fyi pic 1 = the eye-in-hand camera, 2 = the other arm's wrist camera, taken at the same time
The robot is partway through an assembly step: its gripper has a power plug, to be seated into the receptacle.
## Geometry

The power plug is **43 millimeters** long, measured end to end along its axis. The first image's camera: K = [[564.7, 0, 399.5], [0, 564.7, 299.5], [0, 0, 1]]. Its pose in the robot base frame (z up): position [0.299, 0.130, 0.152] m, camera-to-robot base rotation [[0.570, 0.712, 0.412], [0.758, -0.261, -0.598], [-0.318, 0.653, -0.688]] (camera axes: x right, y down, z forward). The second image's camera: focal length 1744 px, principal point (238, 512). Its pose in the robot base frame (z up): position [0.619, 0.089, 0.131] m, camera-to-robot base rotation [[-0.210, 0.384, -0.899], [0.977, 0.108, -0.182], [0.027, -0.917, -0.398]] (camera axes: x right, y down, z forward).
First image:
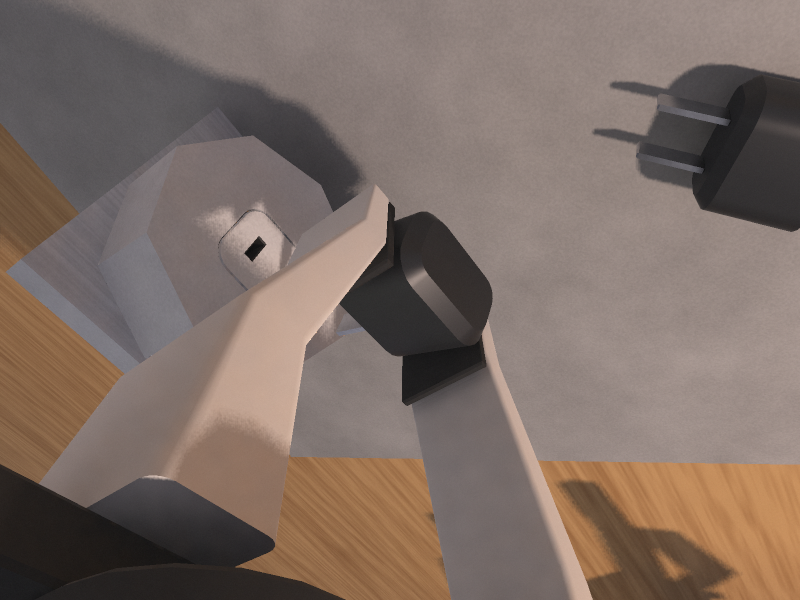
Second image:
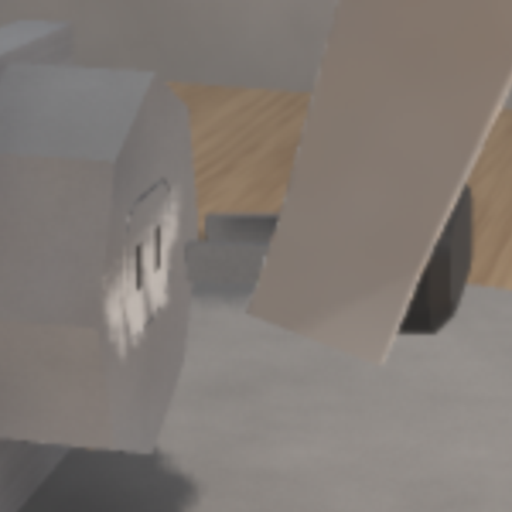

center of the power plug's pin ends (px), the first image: (325, 310)
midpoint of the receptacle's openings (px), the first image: (271, 266)
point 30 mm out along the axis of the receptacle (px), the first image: (349, 229)
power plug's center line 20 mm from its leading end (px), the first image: (381, 296)
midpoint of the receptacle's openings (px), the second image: (148, 257)
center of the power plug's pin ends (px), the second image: (196, 247)
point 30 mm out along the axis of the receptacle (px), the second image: (320, 272)
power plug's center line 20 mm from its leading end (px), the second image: (317, 248)
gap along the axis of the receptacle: 11.9 mm
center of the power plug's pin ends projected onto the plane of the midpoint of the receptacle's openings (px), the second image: (124, 241)
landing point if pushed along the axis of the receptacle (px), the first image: (296, 321)
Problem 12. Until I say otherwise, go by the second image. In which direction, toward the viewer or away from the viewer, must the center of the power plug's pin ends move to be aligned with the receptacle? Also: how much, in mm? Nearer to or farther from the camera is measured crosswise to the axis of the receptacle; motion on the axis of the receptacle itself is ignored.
away, 16.3 mm
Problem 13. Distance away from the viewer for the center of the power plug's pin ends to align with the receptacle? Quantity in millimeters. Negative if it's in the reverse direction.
16.3
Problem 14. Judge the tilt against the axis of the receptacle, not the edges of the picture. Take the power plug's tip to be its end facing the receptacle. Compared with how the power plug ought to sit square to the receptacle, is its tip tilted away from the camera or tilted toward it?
Away from the camera
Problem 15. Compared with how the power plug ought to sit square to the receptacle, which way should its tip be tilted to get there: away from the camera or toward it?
Toward it
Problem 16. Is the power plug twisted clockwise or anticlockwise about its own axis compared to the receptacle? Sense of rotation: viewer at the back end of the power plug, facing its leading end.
anticlockwise
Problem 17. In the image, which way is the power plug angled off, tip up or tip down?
Tip down
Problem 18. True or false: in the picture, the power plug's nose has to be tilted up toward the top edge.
True
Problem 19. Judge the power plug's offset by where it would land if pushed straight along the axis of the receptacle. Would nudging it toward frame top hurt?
Yes
